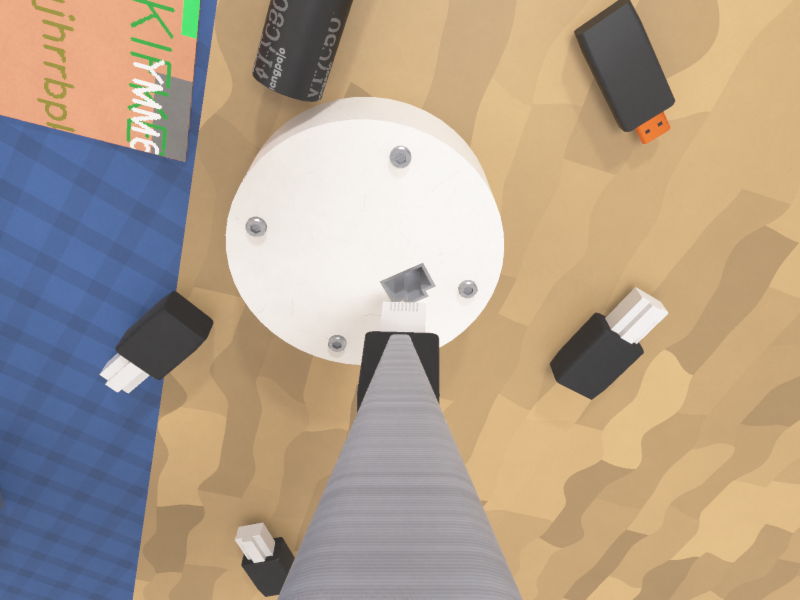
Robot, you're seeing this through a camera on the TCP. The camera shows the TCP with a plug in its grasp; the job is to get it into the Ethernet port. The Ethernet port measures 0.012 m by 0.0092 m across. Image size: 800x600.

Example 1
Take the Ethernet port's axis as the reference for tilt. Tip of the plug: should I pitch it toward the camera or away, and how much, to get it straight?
Away, 5°

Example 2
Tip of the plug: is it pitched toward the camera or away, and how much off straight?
Toward, 5°

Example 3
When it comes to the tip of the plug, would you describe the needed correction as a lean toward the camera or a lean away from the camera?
Away

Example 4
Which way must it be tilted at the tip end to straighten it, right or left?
left

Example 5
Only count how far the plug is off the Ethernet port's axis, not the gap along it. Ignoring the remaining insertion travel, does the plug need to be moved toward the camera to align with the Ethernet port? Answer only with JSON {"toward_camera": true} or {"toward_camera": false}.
{"toward_camera": true}

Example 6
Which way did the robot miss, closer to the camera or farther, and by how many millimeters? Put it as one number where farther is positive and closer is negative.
+1 mm

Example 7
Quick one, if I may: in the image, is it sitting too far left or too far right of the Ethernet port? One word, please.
left

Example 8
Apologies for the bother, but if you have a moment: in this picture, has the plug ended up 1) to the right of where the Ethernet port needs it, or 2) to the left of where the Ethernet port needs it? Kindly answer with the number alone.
2

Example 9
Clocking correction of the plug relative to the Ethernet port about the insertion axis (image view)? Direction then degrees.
CCW 26 deg
